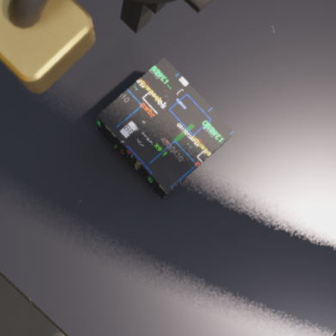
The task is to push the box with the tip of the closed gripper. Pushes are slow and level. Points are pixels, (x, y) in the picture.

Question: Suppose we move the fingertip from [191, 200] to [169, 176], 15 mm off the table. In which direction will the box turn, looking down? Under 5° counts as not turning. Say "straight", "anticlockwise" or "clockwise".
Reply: clockwise
